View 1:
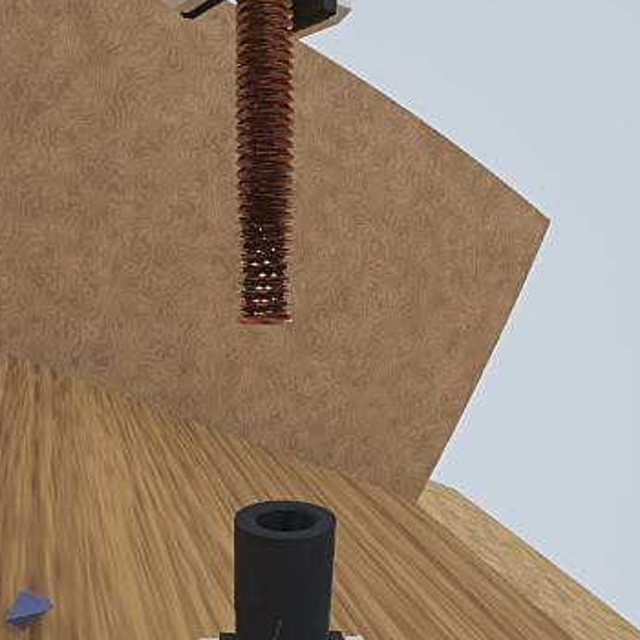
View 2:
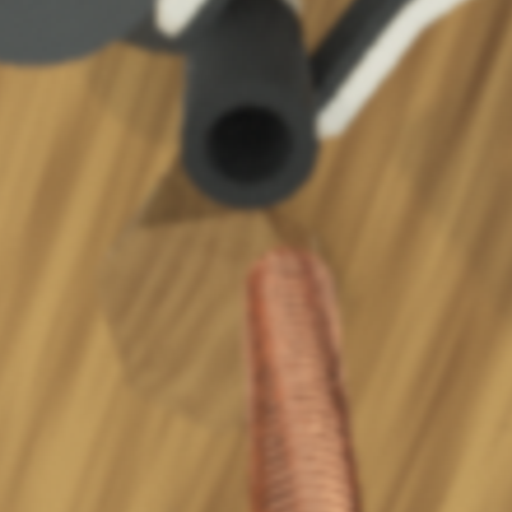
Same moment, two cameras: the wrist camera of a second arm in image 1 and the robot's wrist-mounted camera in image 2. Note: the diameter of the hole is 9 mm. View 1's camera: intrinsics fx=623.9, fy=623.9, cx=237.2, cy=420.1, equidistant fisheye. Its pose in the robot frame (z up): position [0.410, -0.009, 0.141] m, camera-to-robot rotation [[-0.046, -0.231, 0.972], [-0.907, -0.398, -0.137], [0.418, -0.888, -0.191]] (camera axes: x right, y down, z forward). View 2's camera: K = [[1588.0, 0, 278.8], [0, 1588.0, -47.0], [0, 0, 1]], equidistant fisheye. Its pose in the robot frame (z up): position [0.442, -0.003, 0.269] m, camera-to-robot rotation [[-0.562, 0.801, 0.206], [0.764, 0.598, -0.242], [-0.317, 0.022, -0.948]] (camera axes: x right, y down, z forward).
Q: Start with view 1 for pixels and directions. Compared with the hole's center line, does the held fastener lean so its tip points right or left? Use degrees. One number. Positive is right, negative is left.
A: 0
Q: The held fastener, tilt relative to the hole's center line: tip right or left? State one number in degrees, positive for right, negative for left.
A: 0
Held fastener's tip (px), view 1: (264,322)
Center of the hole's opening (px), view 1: (285,518)
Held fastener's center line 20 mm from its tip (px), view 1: (264,174)
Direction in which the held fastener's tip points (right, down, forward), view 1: [0.00, 0.97, 0.23]
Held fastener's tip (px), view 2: (288,284)
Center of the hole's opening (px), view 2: (249,146)
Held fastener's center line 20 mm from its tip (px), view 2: (297,403)
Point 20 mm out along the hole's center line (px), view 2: (252,229)
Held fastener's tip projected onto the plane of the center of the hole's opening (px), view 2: (278,160)
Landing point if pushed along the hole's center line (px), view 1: (262,519)
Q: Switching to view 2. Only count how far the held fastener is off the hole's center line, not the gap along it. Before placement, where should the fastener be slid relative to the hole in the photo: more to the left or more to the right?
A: It should be slid more to the left.
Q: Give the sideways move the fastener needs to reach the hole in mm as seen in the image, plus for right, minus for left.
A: -2.9 mm
